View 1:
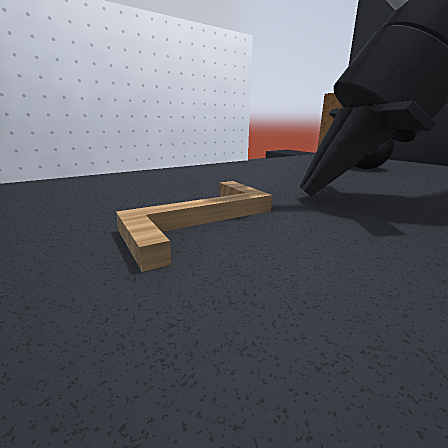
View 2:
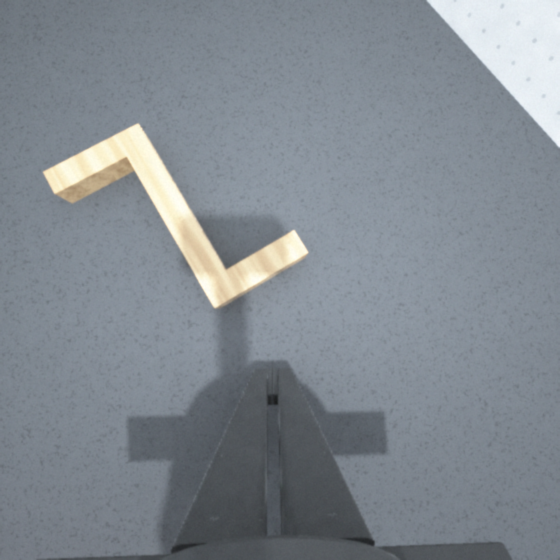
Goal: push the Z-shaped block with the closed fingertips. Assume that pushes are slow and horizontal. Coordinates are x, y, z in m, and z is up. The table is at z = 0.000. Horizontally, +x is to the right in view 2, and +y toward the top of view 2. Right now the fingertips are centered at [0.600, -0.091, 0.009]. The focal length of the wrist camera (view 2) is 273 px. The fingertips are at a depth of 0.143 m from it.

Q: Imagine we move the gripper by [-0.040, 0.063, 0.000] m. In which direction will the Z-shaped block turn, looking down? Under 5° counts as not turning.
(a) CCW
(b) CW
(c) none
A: c

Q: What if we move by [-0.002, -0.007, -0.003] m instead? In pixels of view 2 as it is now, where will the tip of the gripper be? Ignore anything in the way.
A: [269, 385]

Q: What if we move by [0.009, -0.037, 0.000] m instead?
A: [290, 448]
